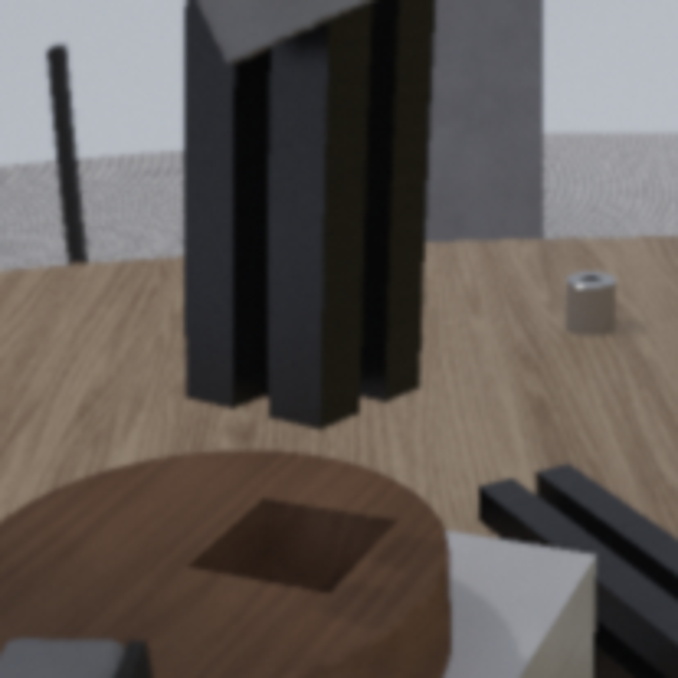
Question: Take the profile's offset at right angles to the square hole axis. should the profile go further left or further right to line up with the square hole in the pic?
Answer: further left
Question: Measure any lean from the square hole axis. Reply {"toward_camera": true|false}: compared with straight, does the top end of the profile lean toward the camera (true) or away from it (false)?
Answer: {"toward_camera": false}
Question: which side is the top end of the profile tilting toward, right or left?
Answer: right
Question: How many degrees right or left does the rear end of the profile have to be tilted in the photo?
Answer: 4° left.
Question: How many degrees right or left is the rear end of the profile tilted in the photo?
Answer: 4° right.
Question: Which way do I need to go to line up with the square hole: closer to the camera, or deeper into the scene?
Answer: Deeper into the scene.
